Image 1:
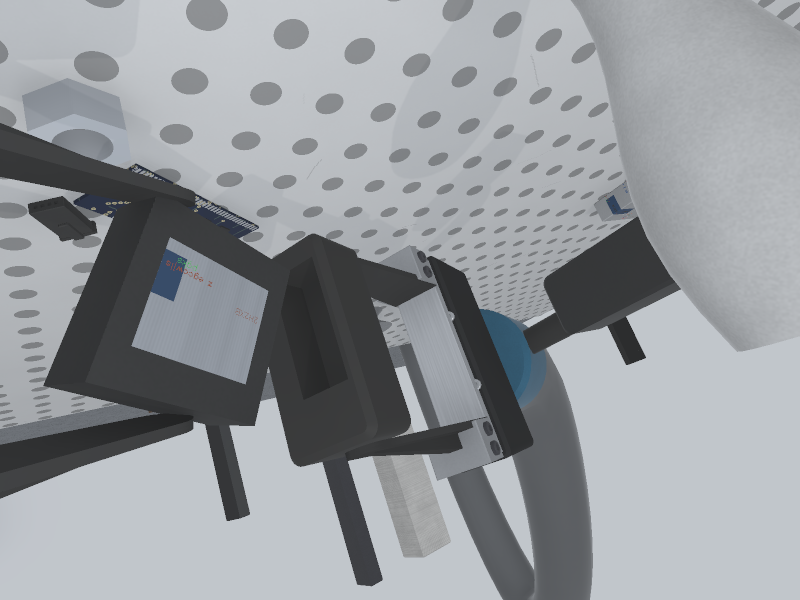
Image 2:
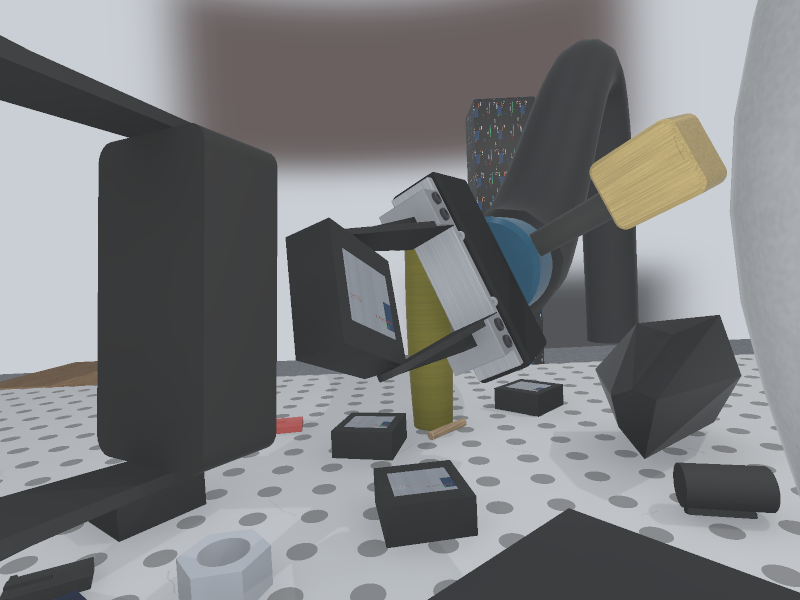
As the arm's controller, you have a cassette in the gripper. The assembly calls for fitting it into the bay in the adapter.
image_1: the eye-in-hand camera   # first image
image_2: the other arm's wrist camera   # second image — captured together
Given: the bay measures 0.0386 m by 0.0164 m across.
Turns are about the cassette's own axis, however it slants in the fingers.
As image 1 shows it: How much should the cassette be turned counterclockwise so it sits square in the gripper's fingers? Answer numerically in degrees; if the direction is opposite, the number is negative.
-7.7
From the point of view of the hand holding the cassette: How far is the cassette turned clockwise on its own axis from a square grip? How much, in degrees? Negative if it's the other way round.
-7.7
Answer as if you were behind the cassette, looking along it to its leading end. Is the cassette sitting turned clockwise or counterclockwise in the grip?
counterclockwise
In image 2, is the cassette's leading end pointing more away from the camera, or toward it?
toward
